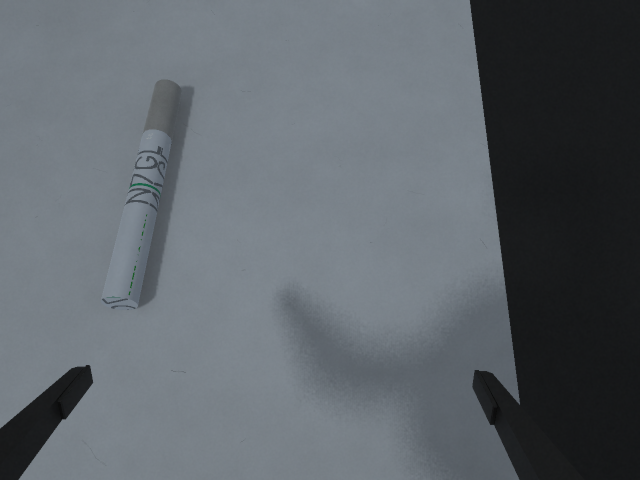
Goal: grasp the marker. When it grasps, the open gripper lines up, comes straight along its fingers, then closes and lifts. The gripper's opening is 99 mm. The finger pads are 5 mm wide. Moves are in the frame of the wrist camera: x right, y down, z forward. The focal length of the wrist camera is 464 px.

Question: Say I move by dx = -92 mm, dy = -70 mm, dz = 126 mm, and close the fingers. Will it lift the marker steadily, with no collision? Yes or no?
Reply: Yes

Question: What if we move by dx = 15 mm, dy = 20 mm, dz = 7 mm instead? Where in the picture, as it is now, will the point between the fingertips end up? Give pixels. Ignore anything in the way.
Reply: (339, 441)

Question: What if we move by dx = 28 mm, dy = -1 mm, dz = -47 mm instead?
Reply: (437, 457)
